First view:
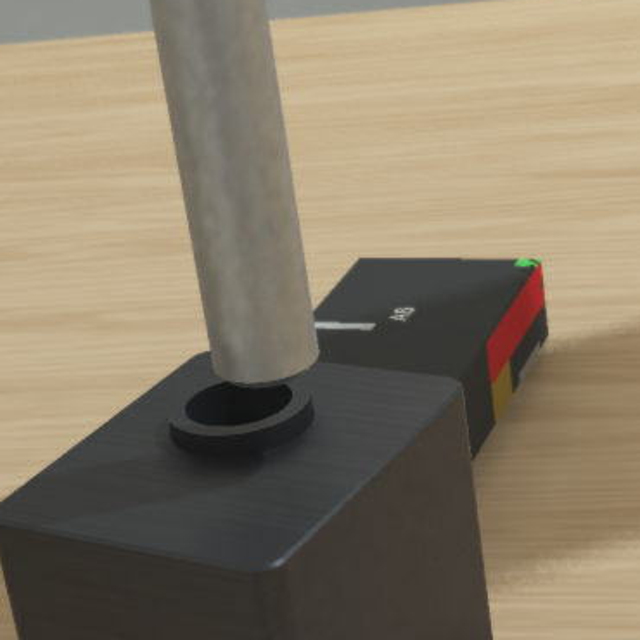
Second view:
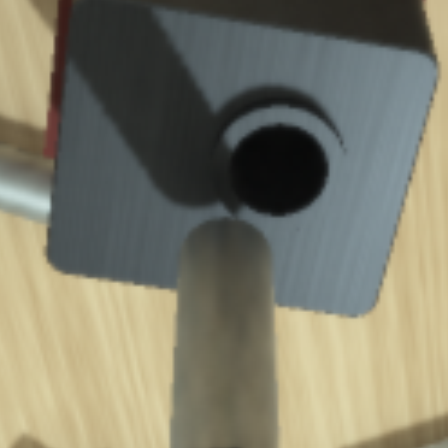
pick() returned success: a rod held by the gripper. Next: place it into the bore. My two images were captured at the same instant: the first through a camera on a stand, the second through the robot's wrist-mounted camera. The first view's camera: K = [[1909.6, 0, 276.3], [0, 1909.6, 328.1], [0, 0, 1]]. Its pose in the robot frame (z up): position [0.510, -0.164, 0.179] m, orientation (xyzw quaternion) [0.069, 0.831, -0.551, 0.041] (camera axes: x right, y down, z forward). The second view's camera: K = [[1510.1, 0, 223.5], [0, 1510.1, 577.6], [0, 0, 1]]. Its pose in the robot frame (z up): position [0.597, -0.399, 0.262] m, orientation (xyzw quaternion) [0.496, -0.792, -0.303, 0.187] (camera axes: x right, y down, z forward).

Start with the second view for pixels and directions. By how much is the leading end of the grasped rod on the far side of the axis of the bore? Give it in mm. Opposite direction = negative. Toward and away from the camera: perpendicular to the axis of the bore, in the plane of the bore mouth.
+7.4
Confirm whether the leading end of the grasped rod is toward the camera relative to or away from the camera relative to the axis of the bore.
Away
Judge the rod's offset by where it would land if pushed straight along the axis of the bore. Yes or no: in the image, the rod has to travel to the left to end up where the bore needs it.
No
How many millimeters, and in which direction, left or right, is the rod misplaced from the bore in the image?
6.9 mm, left
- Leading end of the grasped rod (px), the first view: (267, 369)
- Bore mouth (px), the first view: (238, 401)
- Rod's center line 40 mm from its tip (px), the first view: (210, 16)
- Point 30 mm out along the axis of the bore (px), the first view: (196, 158)
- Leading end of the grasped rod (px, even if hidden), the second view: (225, 254)
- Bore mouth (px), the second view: (278, 170)
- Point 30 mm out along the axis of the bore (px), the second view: (284, 295)
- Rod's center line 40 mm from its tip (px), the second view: (224, 444)
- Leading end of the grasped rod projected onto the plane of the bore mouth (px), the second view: (225, 225)
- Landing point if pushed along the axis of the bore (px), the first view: (277, 430)
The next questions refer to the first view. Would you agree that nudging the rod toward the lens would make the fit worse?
Yes
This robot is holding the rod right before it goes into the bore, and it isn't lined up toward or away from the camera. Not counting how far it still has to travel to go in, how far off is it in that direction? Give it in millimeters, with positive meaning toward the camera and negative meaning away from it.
+9.4 mm
